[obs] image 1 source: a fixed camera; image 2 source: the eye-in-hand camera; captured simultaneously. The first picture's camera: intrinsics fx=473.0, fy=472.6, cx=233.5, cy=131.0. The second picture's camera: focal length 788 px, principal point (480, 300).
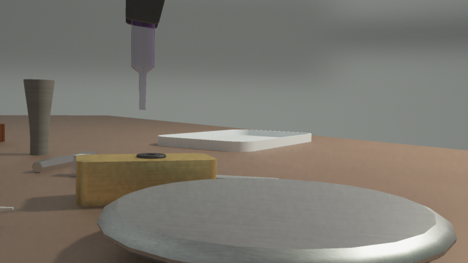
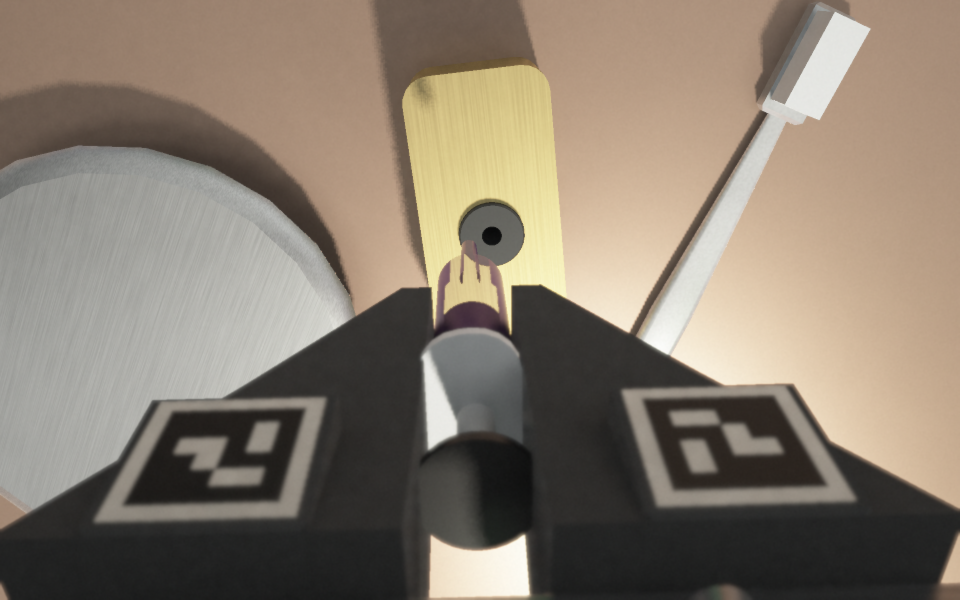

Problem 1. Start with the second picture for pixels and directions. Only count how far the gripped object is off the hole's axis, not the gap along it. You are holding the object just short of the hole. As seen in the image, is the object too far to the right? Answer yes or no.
No
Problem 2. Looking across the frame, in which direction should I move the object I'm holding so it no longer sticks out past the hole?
To the right.
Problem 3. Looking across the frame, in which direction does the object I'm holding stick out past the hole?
To the left.
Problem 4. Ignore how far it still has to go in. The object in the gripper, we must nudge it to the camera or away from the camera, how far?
Away from the camera, 5.0 mm.
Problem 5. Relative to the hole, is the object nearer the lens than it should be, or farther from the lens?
Nearer
